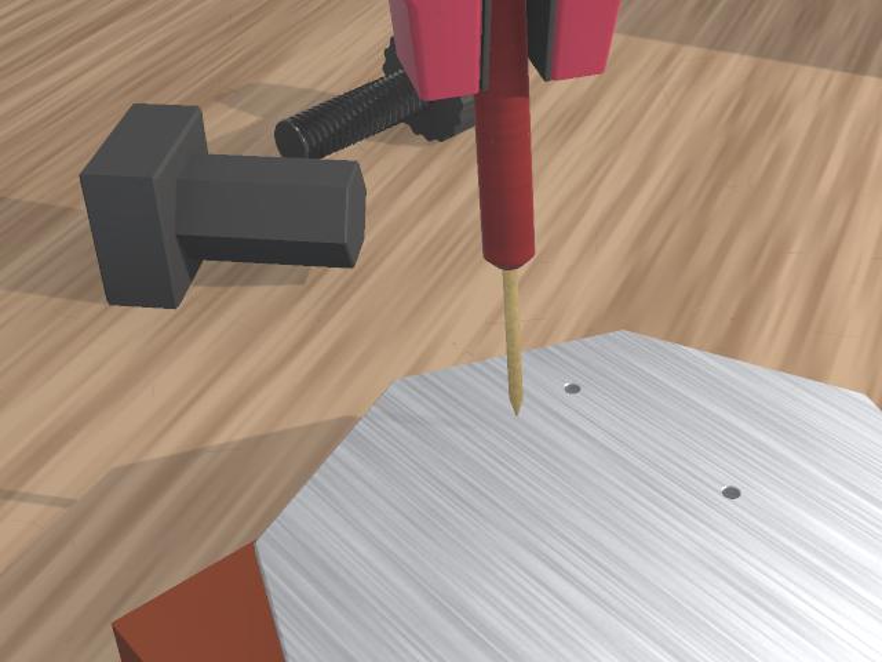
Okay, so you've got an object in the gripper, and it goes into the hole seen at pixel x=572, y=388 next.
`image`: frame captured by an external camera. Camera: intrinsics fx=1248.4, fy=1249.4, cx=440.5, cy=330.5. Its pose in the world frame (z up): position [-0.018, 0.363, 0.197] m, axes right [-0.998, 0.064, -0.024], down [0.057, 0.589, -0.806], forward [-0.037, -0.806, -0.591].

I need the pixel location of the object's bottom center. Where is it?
(516, 415)

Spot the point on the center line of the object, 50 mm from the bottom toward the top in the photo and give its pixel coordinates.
(505, 181)

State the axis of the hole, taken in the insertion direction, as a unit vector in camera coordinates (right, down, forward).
[0.02, 0.81, 0.59]

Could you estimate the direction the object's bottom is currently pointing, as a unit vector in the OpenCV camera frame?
[0.07, 0.84, 0.53]

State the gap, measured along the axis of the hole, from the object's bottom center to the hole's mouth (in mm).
4.1 mm

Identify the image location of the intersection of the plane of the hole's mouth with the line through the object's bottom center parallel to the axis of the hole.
(516, 431)

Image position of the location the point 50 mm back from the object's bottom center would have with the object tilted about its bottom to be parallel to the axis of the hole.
(520, 190)

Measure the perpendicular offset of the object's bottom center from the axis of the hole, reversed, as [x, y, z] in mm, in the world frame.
[-12.8, -12.3, 0.0]

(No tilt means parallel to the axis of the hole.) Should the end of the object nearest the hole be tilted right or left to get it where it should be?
left

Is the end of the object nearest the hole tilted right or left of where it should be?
right

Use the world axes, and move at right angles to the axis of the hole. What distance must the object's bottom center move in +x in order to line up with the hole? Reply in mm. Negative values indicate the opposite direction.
-12.8

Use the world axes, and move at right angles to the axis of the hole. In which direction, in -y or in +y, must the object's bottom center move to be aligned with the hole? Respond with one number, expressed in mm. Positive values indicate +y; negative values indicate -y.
-12.3

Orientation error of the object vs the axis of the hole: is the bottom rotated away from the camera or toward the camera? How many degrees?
Toward, 4°

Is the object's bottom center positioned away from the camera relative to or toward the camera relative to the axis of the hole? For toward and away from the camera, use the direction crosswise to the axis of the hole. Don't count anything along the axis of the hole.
Toward

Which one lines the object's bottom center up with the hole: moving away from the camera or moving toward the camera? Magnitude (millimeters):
Away, 14.1 mm
